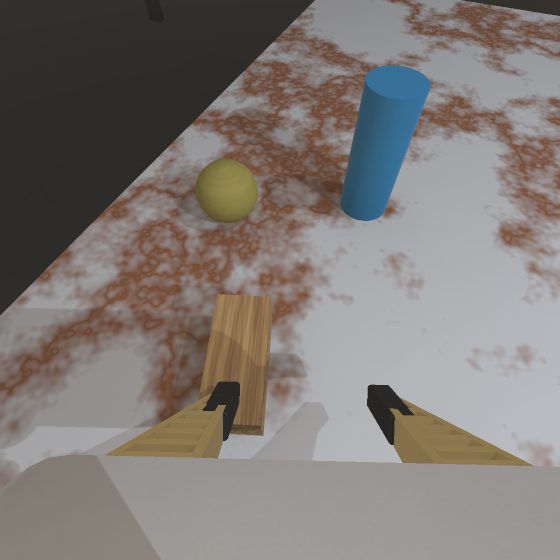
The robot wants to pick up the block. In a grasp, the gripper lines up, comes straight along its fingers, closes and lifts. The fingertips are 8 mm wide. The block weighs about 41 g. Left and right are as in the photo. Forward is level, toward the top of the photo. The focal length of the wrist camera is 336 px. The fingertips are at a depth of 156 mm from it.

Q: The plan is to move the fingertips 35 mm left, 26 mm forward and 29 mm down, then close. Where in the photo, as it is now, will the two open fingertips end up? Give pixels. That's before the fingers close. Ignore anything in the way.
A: (188, 359) and (290, 361)

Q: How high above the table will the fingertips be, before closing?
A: 10 mm

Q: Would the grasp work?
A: Yes
